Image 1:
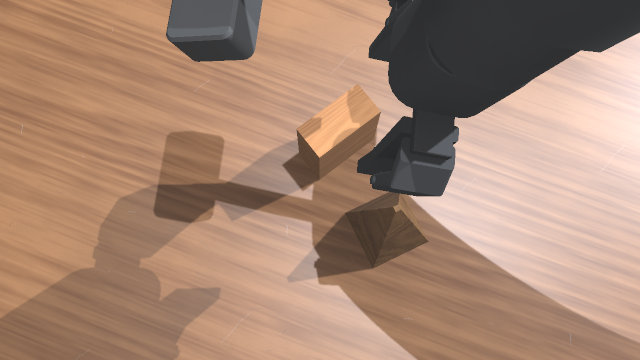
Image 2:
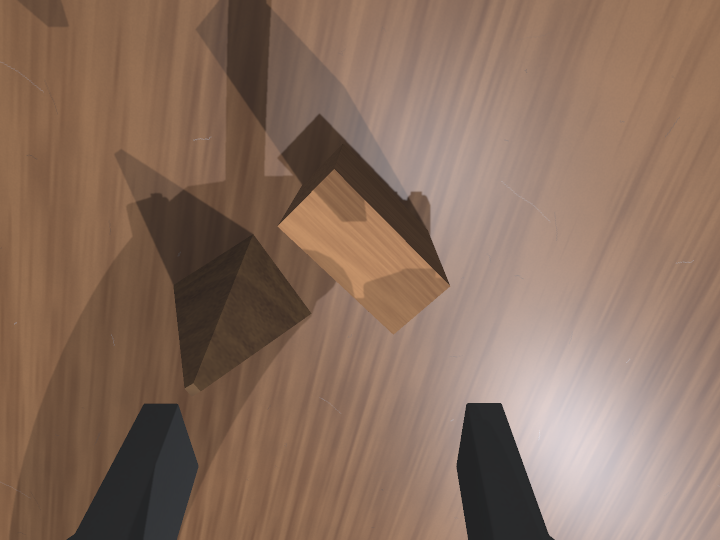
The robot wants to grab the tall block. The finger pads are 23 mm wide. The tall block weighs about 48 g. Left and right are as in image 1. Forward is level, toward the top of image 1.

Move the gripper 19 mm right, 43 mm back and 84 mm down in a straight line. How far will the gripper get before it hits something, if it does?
All the way
